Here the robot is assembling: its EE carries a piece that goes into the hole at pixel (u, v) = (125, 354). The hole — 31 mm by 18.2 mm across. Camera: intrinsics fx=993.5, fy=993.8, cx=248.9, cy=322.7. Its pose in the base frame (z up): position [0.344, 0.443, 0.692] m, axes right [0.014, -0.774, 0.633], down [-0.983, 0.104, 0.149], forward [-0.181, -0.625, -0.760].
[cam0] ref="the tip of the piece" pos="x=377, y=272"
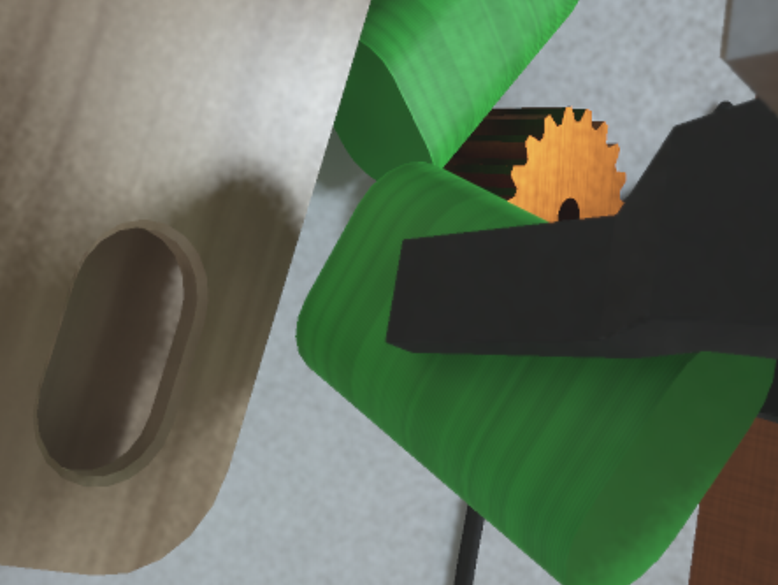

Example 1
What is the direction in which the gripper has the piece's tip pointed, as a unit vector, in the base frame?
[0.29, -0.12, -0.95]

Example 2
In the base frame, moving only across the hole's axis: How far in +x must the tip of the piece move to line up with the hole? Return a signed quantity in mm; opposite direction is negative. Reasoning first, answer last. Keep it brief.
Move down in the image ≈ 16.7 mm, along [-0.97, 0.26, 0.00]
Move away from the camera ≈ -27.2 mm, along [-0.26, -0.97, 0.00]
x: 16.7 × -0.97 + -27.2 × -0.26 = -9.1 mm
Final answer: -9.1

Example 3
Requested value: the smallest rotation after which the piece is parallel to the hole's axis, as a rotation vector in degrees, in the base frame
[7, 17, 0]

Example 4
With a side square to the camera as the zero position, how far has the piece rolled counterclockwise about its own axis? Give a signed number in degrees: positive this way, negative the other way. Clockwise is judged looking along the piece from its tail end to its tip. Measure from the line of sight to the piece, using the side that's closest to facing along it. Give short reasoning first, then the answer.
Across its tip, its midline runs from x=320, y=372 to x=437, y=168
Square to the camera, that would run from x=312, y=368 to x=445, y=173
So it's rolled about 6° counterclockwise
Final answer: 6

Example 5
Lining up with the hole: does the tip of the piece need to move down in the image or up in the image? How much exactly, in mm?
Down, 16.7 mm

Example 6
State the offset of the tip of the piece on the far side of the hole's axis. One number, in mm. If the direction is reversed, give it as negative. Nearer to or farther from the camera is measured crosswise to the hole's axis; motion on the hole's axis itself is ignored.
27.2

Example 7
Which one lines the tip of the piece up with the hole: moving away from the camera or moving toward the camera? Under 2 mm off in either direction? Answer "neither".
Toward

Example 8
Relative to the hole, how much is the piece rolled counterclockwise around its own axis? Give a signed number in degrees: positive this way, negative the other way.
0

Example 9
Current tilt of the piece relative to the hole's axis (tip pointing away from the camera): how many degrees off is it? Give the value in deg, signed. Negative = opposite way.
3

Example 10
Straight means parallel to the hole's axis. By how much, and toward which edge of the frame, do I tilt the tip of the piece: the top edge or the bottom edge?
18° toward the bottom edge

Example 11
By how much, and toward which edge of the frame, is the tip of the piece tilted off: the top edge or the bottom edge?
18° toward the top edge

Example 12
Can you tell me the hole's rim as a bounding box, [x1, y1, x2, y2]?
[41, 229, 201, 478]

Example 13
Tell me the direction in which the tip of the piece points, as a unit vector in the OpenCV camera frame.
[-0.50, -0.44, 0.75]

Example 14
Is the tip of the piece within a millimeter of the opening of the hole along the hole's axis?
No

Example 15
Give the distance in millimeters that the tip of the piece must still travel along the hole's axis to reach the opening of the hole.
12.0 mm

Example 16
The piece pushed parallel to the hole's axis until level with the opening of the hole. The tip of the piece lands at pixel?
x=314, y=262
